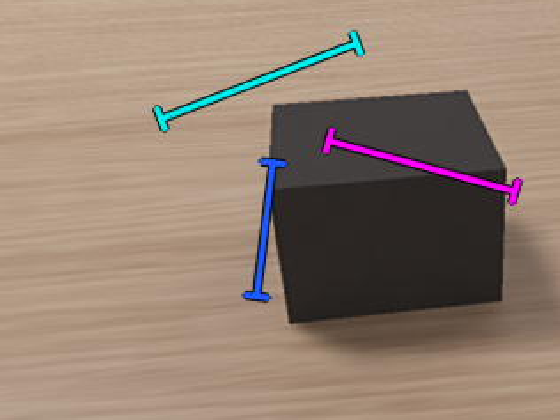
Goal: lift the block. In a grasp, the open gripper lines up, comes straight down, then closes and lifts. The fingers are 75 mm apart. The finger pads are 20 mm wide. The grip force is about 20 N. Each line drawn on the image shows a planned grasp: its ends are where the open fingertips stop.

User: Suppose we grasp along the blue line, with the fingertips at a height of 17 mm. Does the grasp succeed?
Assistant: Yes.
